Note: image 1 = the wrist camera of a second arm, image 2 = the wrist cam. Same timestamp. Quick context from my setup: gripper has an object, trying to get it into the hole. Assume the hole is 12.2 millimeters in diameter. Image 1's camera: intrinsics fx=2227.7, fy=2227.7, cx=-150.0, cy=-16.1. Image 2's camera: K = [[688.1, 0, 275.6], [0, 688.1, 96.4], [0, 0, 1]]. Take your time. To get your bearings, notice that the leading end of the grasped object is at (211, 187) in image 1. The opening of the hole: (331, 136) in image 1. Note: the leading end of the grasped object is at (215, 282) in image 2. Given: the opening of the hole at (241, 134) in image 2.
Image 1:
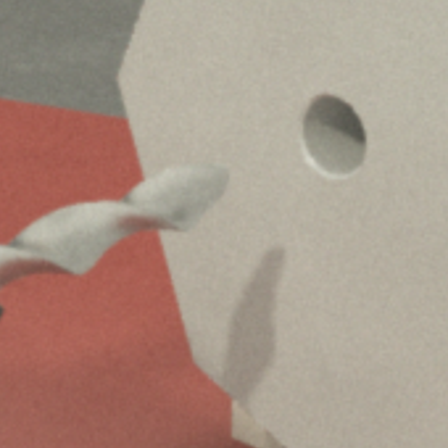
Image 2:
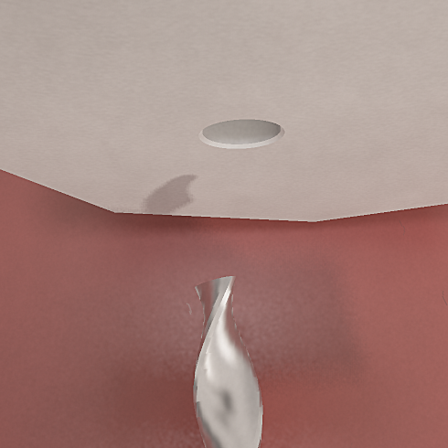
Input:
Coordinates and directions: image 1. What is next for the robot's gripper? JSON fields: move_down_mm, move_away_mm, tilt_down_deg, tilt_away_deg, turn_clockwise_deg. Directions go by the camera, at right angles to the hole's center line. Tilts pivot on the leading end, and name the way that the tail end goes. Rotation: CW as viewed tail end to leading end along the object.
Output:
{"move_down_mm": -1.8, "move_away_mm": -6.3, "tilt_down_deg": -2, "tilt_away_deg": 4, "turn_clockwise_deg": 0}
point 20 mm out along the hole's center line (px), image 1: (243, 164)
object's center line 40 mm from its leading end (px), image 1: (31, 257)
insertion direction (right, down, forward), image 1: [0.77, -0.16, 0.61]
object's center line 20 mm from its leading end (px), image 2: (231, 431)
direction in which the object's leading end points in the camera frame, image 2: [-0.15, -0.91, 0.38]
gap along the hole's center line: 21.3 mm
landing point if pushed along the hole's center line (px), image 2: (211, 145)
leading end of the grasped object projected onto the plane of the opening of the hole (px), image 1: (305, 157)

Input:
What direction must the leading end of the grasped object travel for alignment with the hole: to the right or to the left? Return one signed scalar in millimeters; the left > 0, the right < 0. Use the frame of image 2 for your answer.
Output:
-4.9

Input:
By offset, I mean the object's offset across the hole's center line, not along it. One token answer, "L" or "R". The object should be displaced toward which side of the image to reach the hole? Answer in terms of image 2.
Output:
R
